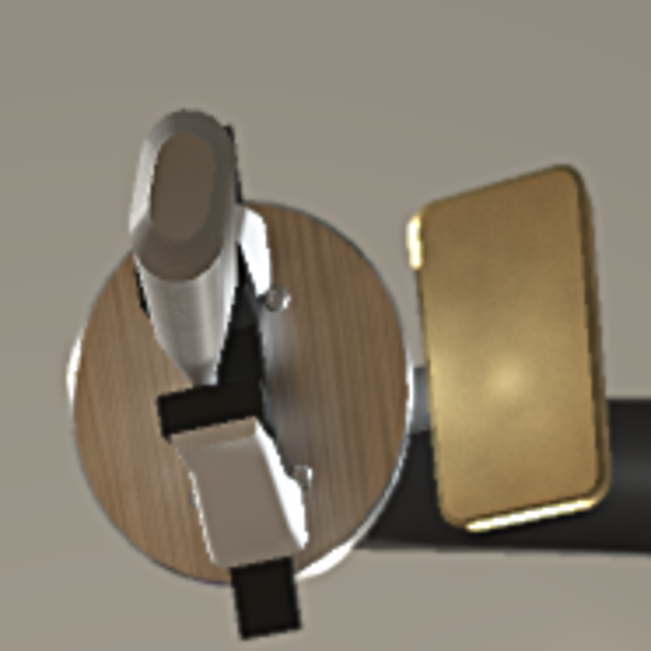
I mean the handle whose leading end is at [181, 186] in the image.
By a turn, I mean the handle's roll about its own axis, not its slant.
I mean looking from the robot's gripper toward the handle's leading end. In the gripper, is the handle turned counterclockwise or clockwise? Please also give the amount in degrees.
counterclockwise, 22°

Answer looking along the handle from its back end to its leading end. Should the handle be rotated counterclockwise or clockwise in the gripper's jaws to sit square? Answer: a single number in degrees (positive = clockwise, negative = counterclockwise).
22

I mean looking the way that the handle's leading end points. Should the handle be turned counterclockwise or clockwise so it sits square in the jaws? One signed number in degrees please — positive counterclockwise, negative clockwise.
-22
